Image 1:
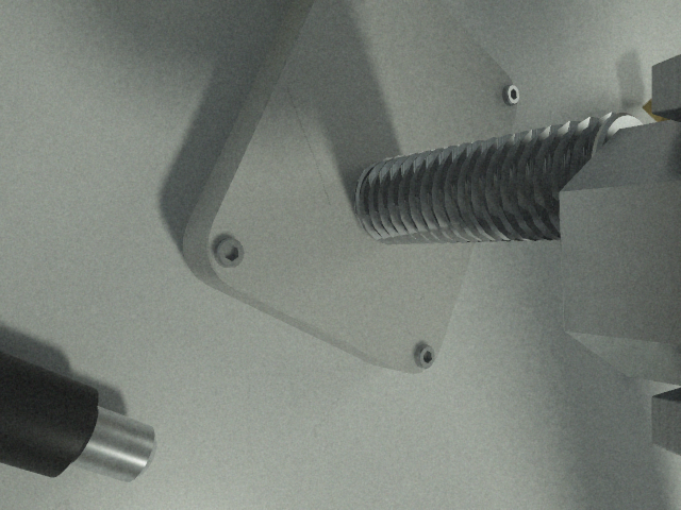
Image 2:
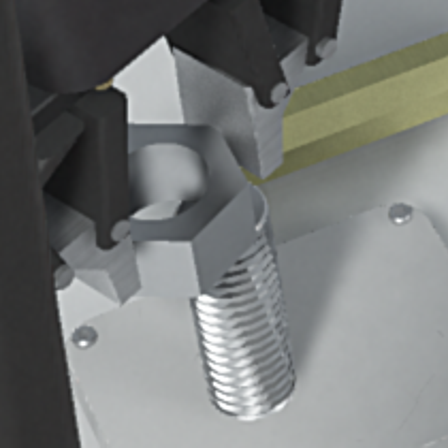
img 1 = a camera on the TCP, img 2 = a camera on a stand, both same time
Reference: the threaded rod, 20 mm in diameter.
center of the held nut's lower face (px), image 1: (621, 253)
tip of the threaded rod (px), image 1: (631, 175)
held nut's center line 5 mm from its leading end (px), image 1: (656, 253)
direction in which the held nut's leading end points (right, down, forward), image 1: [-0.60, 0.00, 0.80]
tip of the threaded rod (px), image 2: (220, 210)
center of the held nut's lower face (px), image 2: (169, 238)
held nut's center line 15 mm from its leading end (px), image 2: (159, 188)
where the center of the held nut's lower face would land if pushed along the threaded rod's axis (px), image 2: (169, 238)
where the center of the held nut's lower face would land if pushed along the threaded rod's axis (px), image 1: (620, 253)
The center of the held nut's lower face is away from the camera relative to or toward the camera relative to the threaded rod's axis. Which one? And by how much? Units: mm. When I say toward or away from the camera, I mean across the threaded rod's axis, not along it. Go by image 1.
toward, 4.1 mm
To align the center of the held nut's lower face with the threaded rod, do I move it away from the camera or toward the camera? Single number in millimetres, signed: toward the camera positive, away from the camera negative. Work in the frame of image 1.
-4.1
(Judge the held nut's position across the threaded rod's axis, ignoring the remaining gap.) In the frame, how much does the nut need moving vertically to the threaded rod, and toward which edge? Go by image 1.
11.8 mm, toward the top edge
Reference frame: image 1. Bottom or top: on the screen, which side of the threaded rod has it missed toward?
bottom
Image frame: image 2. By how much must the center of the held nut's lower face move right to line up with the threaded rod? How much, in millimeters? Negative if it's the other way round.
11.4
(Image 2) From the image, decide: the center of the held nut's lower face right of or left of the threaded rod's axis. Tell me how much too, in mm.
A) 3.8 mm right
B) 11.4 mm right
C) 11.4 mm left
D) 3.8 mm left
C
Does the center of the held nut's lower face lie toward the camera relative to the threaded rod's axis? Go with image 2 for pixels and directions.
yes
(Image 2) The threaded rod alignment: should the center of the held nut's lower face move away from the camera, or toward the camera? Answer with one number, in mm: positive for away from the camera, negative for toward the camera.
5.0
